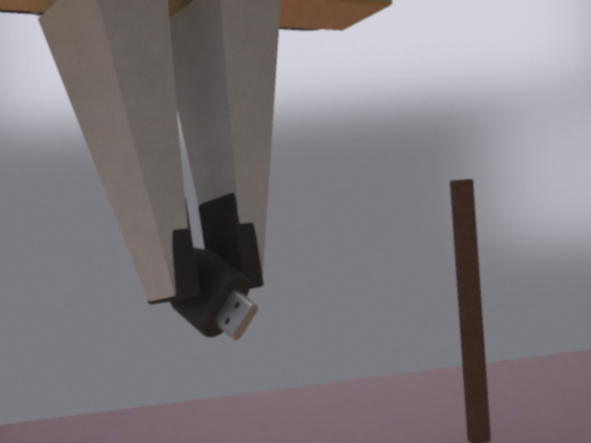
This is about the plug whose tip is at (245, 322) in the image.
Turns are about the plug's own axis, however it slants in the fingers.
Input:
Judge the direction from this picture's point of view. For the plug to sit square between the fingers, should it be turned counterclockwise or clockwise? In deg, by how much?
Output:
29 degrees counterclockwise
